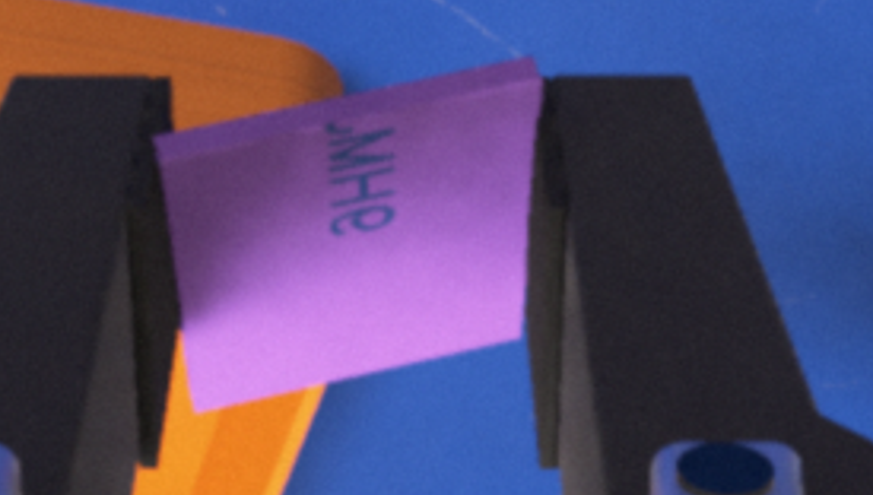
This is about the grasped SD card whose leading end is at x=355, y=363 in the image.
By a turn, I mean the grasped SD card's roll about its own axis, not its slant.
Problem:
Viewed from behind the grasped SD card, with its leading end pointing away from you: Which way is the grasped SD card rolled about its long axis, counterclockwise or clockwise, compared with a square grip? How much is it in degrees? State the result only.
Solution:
Counterclockwise, 15°
